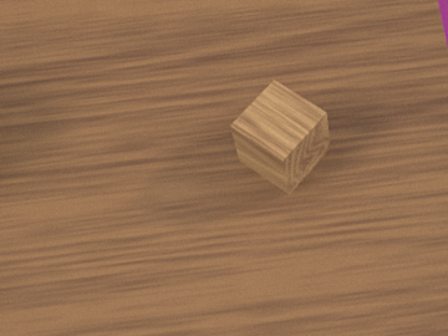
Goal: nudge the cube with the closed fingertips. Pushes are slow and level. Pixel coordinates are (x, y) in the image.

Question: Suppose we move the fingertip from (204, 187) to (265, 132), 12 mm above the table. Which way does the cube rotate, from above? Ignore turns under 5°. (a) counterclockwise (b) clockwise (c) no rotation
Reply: b
